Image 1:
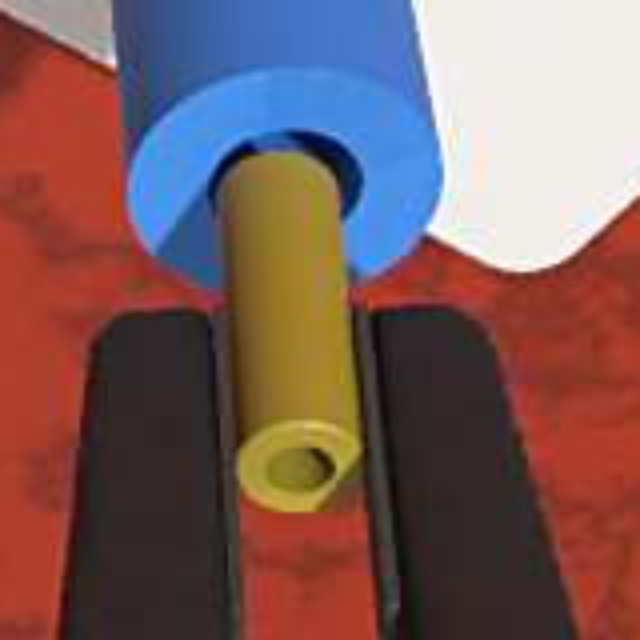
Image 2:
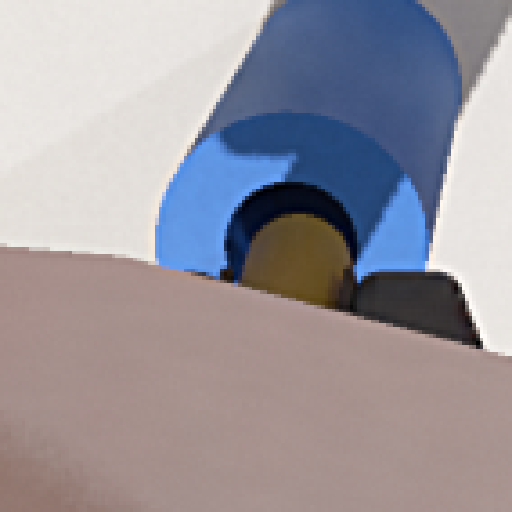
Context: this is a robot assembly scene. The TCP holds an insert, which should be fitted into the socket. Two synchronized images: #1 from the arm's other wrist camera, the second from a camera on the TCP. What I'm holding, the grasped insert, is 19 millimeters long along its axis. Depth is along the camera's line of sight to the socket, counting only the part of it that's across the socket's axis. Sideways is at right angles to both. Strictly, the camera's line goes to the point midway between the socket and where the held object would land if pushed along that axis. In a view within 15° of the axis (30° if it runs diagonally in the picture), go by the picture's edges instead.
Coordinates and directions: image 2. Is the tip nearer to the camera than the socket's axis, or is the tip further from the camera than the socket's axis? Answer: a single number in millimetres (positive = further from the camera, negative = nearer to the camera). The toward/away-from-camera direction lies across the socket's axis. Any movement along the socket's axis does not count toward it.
0.5
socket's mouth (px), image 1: [285, 187]
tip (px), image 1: [277, 196]
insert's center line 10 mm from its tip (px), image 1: [288, 334]
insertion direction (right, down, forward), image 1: [-0.04, -0.63, 0.78]
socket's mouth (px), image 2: [291, 246]
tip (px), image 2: [298, 265]
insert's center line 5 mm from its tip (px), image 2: [293, 288]
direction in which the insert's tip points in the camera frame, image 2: [0.00, -0.18, 0.98]
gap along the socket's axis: 1.5 mm
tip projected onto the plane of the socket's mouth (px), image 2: [301, 259]
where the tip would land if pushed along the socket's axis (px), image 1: [274, 176]

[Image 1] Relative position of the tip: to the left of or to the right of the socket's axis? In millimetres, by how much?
0.5 mm left

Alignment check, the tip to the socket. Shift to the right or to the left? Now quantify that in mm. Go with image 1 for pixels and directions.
0.5 mm right
